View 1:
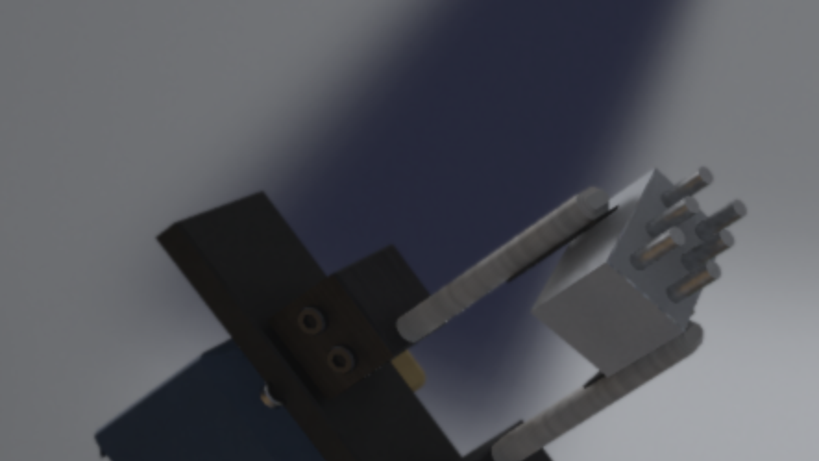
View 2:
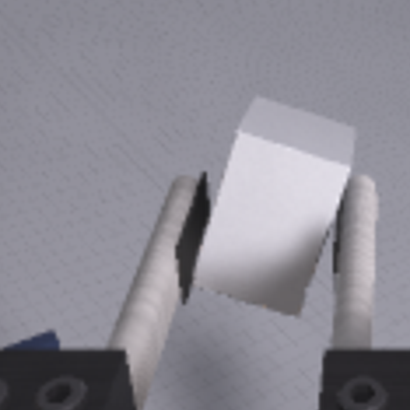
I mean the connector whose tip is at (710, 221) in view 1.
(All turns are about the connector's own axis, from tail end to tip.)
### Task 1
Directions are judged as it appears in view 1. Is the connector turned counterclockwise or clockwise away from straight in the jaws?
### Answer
Counterclockwise

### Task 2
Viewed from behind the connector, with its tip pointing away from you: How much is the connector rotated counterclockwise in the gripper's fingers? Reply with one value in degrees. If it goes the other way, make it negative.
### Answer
-19

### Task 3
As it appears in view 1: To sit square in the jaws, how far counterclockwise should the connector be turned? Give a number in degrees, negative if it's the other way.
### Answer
-19

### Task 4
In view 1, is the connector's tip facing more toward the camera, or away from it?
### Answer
Toward
